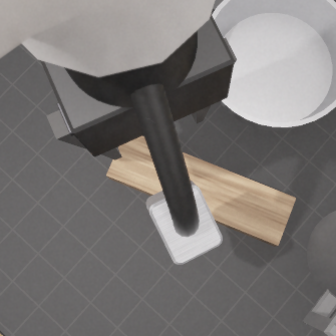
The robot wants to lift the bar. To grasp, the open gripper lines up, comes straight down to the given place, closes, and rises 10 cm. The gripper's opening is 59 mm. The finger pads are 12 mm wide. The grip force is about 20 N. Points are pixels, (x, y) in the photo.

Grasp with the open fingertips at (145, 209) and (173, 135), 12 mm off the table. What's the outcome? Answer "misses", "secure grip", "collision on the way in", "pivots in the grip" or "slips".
secure grip
